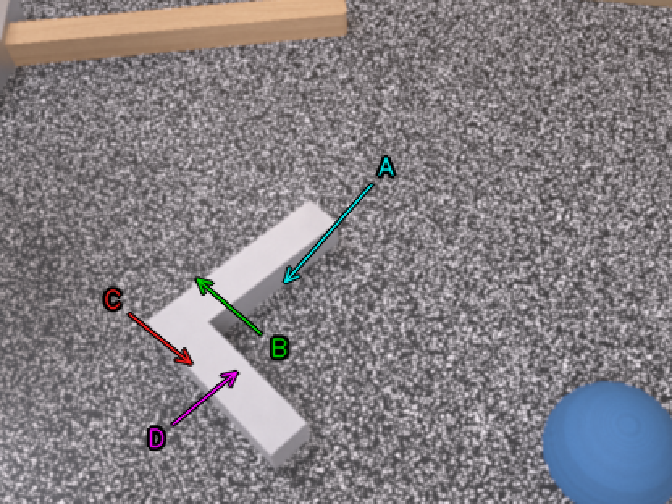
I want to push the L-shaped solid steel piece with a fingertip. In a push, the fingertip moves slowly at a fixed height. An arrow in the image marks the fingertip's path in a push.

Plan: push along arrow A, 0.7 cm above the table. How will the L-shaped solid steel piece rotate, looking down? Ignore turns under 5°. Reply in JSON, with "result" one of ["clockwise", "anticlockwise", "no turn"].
{"result": "no turn"}
